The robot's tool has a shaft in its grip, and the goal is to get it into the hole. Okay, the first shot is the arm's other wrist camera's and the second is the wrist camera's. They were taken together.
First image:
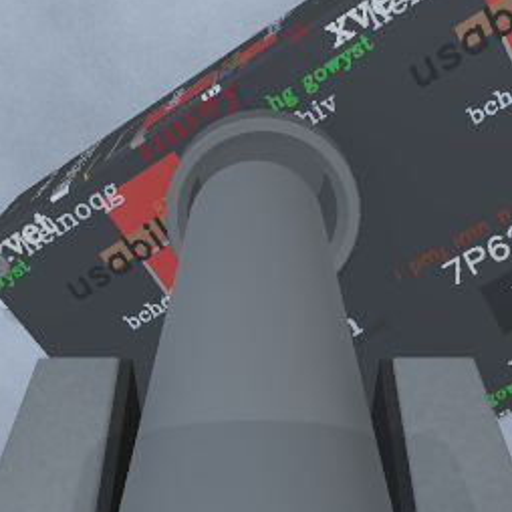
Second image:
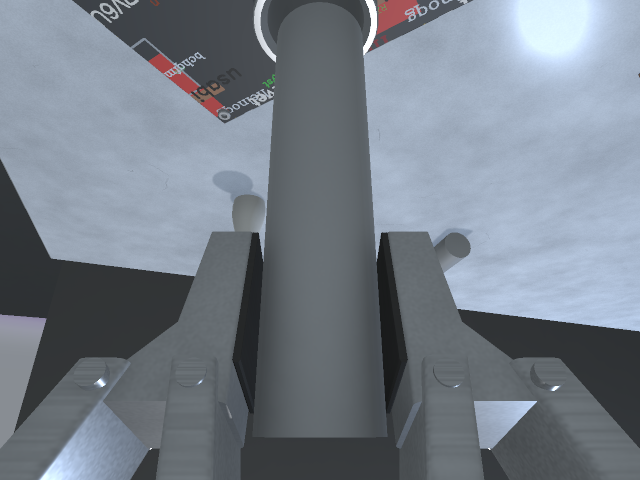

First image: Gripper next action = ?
It's lined up and straight, so guide it straight in.
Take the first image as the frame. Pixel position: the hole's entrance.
(262, 218)
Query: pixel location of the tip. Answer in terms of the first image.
(255, 228)
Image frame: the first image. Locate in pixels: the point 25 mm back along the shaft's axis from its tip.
(255, 275)
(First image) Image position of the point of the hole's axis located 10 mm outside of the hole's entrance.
(263, 234)
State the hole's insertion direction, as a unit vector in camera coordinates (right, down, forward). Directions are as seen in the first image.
[0.00, -0.47, 0.88]
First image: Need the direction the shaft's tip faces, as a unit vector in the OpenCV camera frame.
[0.00, -0.47, 0.88]
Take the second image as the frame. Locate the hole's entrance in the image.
(315, 27)
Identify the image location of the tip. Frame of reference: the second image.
(320, 42)
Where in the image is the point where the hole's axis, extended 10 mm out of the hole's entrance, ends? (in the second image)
(315, 50)
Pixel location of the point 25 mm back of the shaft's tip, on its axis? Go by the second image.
(320, 105)
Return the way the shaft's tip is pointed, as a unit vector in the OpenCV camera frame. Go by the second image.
[0.00, -0.91, 0.42]
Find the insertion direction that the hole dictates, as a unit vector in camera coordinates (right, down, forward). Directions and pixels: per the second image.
[0.00, -0.91, 0.42]
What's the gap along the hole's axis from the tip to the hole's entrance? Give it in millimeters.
6.2 mm
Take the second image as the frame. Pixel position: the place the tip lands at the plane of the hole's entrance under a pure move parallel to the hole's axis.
(320, 28)
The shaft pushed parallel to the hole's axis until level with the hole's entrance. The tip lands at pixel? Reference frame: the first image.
(255, 218)
